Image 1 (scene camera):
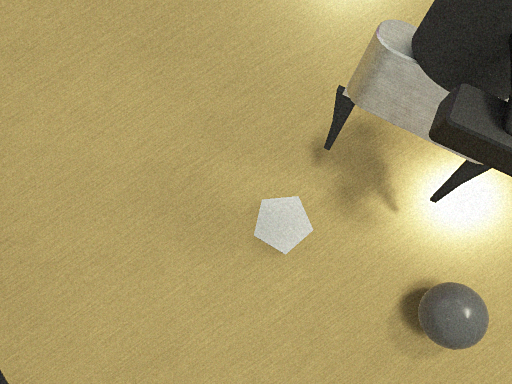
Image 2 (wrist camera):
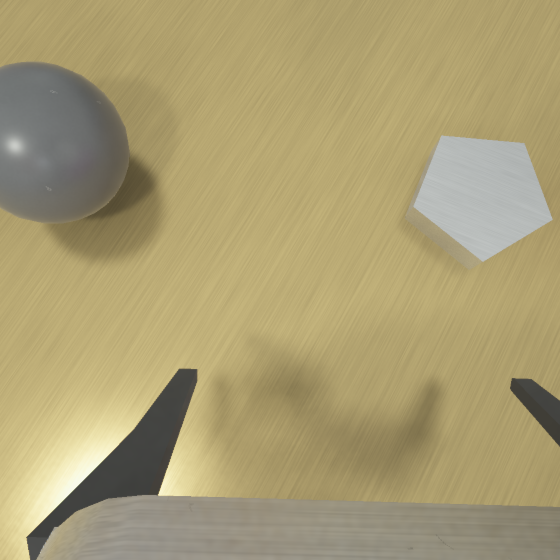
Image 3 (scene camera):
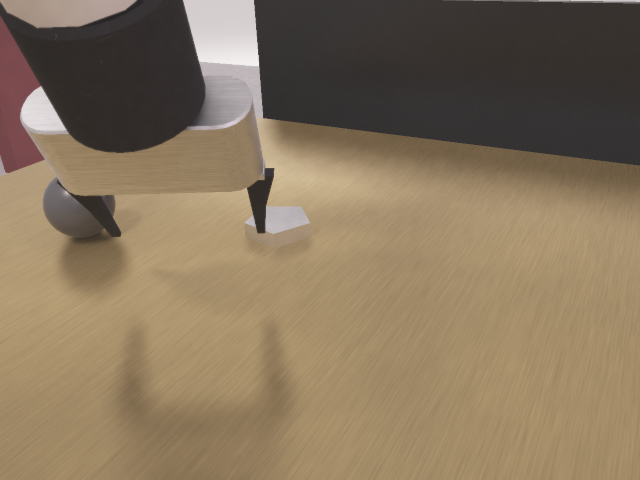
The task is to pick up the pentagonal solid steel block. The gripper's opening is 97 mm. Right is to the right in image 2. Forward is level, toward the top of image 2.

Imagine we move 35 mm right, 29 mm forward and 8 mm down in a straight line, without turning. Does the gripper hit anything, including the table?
No
